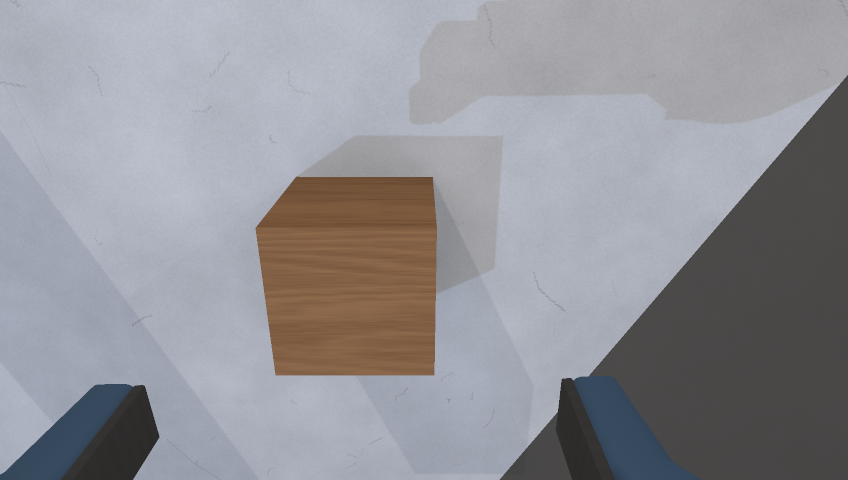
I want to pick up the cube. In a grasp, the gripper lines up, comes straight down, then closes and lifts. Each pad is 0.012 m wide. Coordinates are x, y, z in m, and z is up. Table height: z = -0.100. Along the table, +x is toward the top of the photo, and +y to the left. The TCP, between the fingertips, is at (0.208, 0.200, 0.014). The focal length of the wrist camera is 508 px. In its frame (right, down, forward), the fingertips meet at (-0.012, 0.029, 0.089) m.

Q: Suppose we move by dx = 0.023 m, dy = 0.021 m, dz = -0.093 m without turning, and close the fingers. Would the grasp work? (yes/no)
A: no
